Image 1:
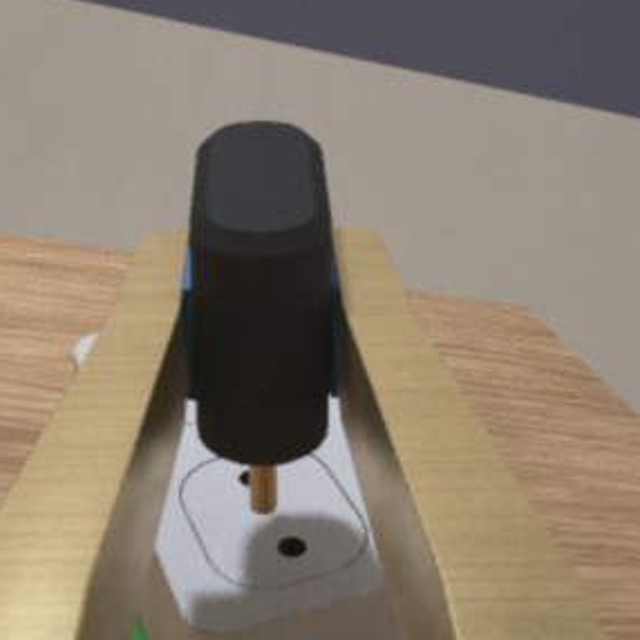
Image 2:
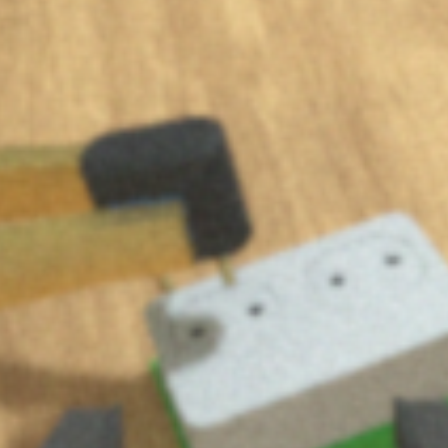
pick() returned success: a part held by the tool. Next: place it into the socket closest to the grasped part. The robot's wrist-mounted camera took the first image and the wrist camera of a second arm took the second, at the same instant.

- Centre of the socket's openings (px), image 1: (271, 511)
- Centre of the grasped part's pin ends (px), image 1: (263, 465)
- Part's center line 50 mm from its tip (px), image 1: (260, 196)
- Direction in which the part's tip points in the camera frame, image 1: [0.01, 0.92, 0.39]
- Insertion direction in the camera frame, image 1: [0.01, 0.94, 0.33]
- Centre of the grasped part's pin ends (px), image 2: (199, 287)
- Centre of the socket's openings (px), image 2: (226, 321)
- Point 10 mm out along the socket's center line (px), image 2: (220, 297)
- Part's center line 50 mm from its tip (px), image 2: (152, 151)
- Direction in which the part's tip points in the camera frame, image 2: [0.22, 0.69, 0.69]
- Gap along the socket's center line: 13.9 mm
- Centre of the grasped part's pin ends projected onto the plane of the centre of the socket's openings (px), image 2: (208, 320)
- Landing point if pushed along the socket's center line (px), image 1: (263, 534)
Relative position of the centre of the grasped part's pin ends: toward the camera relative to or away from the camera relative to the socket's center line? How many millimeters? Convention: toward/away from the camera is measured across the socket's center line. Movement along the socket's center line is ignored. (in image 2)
Away, 2.5 mm
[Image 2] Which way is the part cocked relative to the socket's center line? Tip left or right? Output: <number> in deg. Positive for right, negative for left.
+3
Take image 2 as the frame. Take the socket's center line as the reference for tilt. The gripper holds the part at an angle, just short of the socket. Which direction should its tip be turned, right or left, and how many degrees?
Left, 3 degrees
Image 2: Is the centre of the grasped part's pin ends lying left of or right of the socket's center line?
Left
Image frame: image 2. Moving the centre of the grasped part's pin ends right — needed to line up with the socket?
Yes
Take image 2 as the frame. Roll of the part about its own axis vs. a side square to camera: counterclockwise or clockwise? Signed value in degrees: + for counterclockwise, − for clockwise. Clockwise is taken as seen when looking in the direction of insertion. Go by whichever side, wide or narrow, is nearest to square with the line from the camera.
-17
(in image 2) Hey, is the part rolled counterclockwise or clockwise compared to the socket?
Clockwise
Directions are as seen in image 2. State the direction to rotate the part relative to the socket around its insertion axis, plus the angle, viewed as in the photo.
counterclockwise, 21°
